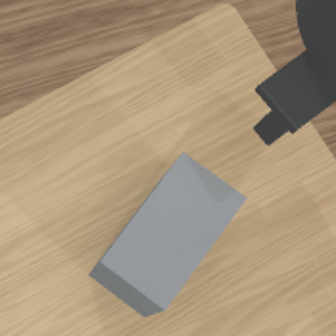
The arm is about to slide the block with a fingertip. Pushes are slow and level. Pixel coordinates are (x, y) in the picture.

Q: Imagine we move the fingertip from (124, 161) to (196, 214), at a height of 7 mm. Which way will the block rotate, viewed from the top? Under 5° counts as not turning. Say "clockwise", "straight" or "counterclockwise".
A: clockwise
